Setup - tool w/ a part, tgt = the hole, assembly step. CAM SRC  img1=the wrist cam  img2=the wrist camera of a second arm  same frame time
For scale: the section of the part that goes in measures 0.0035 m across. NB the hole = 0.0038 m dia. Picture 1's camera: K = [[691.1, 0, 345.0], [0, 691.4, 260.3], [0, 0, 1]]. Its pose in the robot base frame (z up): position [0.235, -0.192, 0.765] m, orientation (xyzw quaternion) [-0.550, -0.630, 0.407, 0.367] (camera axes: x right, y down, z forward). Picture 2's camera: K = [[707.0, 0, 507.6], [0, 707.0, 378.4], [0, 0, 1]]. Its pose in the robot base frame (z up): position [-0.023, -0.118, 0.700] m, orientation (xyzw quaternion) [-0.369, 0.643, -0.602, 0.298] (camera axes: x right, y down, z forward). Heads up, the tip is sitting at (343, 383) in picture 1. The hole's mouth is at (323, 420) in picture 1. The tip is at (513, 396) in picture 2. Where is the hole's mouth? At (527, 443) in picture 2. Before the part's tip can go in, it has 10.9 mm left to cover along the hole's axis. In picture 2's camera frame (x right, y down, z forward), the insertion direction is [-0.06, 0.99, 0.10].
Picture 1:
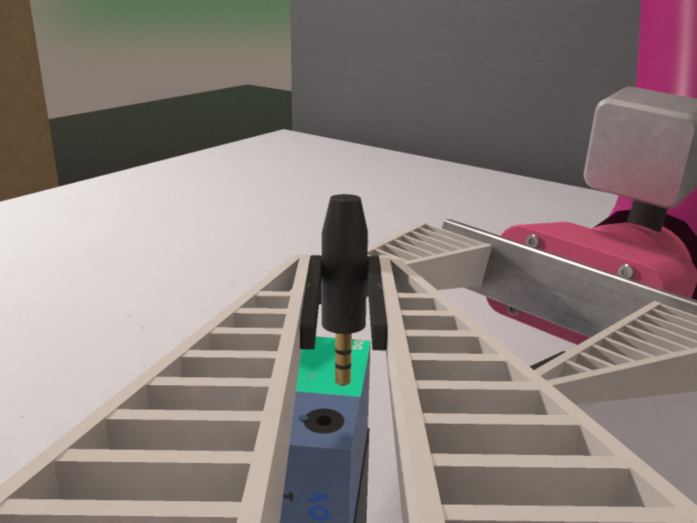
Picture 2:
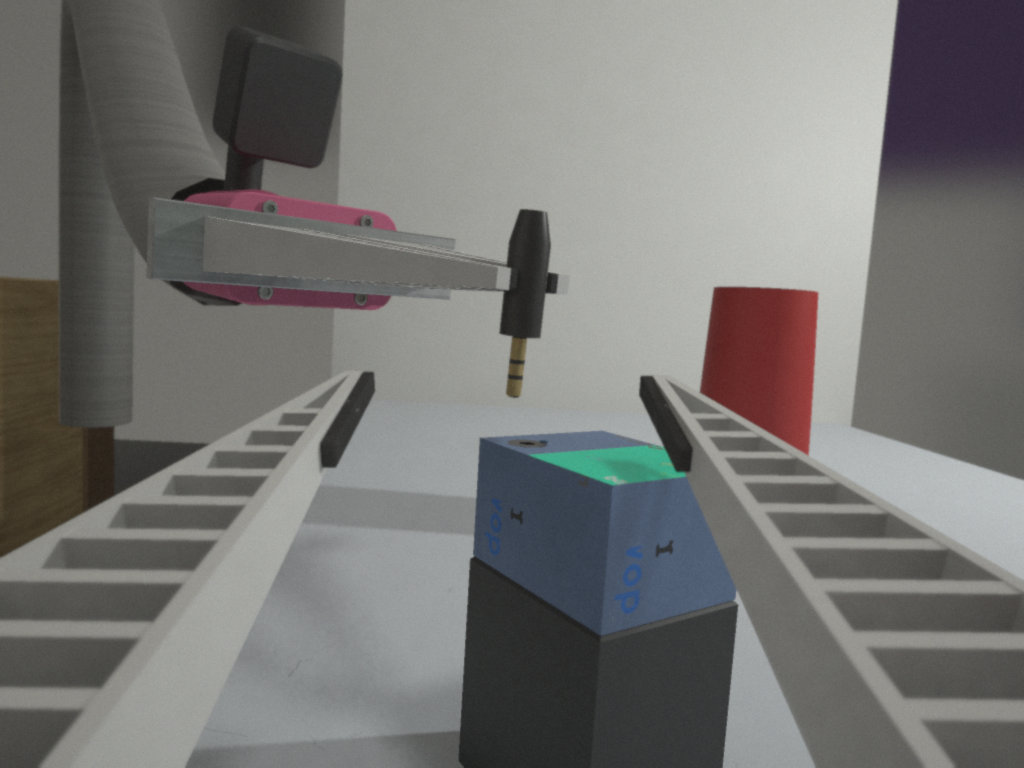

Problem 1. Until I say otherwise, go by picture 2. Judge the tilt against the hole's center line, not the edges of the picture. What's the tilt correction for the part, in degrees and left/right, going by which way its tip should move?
3° right
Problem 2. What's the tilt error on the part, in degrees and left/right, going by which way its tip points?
3° left
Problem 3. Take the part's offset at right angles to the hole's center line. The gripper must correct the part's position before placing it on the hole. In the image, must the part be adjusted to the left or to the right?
To the right
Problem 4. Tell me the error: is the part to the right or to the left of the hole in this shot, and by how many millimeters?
To the left, 3.9 millimeters
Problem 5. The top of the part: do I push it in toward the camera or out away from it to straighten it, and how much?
Out away from the camera, 3 degrees
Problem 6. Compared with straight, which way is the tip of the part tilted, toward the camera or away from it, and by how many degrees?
Away from the camera, 3°
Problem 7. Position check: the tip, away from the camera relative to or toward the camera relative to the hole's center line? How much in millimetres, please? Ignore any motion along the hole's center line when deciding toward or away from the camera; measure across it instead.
1.9 mm toward
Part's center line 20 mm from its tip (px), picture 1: (344, 298)
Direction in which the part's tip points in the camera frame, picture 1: [-0.01, 0.94, 0.33]
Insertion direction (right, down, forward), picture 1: [-0.01, 0.92, 0.40]
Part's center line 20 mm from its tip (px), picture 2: (522, 308)
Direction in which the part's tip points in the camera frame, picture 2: [-0.11, 0.98, 0.15]
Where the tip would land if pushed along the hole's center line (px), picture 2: (510, 444)
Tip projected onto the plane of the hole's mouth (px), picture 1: (342, 424)
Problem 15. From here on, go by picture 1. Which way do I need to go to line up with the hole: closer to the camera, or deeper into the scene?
Deeper into the scene.
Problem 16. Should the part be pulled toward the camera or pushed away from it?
pushed
